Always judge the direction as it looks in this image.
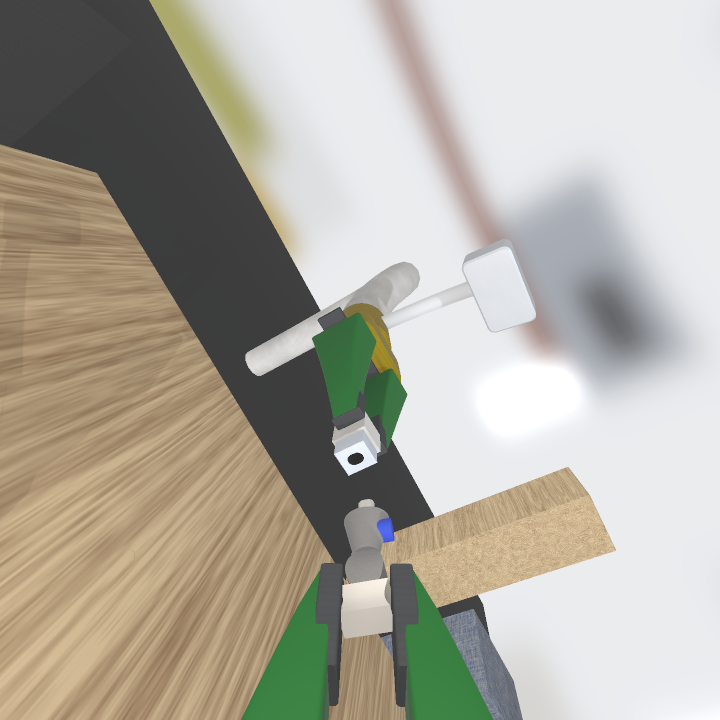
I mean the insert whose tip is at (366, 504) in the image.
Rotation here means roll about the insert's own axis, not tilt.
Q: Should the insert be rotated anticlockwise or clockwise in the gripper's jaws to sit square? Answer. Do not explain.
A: clockwise
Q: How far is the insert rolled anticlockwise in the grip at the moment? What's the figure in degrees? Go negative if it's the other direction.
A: +13
